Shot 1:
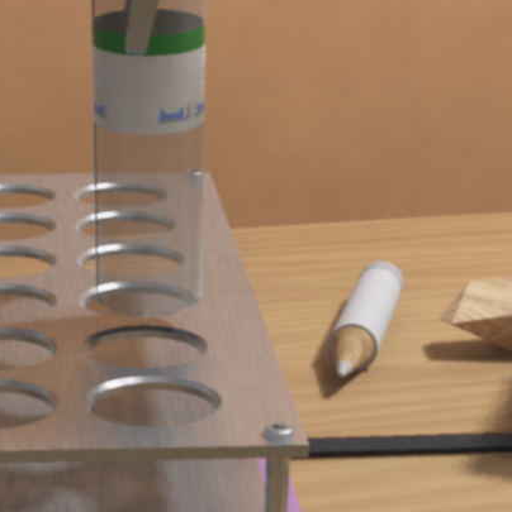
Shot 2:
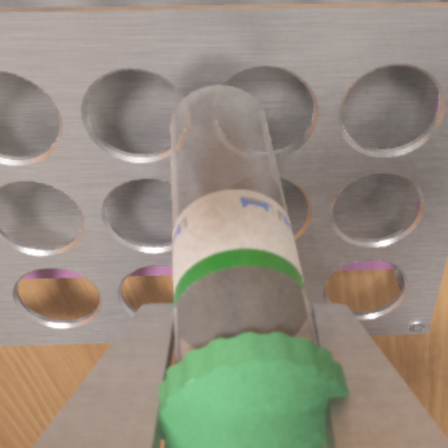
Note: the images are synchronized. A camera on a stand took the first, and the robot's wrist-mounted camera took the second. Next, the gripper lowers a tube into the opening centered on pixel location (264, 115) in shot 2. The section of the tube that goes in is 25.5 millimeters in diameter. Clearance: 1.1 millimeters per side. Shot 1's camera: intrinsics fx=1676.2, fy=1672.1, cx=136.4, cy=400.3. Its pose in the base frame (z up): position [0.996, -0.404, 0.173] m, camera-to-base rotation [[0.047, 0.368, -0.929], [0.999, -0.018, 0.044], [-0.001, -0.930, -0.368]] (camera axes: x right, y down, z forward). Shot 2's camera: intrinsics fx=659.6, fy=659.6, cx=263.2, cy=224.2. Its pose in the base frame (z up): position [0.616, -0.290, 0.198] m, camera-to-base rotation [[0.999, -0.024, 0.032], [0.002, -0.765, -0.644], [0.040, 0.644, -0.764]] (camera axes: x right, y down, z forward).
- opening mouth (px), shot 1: (144, 345)
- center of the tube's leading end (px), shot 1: (148, 297)
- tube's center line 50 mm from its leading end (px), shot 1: (148, 95)
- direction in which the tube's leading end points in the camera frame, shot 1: [0.00, 0.90, 0.44]
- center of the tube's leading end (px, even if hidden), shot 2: (218, 126)
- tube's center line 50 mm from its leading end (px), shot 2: (234, 253)
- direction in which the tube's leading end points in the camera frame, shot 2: [-0.12, -0.64, 0.76]
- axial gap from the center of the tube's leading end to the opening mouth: 7.8 mm
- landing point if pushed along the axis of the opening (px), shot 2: (219, 111)
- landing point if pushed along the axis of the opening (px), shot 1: (148, 328)
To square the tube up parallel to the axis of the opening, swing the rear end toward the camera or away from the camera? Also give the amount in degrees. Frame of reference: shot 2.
0°
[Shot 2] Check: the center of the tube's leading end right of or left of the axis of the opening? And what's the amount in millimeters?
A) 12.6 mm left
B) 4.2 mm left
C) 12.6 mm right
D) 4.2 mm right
A
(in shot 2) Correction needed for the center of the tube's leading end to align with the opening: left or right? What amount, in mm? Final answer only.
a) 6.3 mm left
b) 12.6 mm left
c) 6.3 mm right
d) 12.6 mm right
d
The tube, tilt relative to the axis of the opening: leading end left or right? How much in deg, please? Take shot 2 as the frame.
left, 4°
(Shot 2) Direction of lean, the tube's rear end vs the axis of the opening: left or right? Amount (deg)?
right, 4°
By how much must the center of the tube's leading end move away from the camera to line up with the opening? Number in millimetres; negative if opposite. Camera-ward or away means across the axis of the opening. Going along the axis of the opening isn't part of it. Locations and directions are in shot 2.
1.7
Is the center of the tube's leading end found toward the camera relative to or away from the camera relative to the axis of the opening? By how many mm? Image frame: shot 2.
toward, 1.7 mm
